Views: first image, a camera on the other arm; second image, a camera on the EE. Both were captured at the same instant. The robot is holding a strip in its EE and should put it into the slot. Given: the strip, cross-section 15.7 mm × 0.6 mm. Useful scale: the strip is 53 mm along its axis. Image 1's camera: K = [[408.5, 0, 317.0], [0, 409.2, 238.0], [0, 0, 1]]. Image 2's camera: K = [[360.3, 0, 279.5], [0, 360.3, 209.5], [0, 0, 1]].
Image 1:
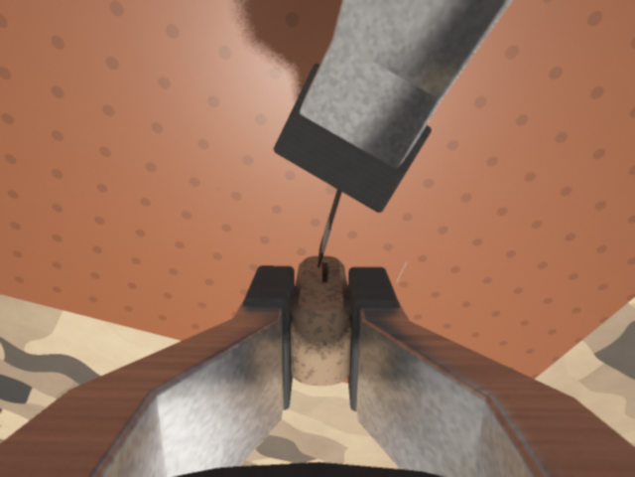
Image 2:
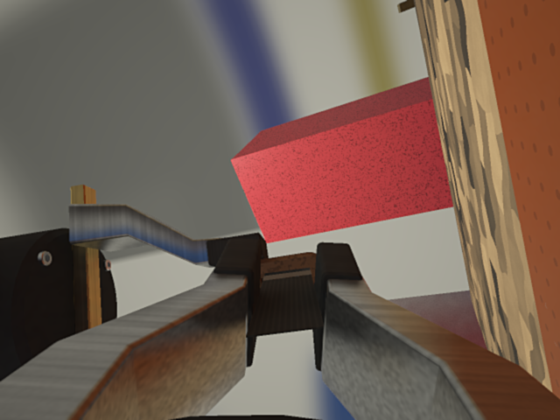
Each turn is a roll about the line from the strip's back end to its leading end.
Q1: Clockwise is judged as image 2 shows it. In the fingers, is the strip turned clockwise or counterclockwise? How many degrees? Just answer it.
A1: counterclockwise, 10 degrees
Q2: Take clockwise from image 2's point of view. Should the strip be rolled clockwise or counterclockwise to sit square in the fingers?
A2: clockwise
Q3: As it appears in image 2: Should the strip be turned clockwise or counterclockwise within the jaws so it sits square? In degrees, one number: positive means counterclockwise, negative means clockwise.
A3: -10
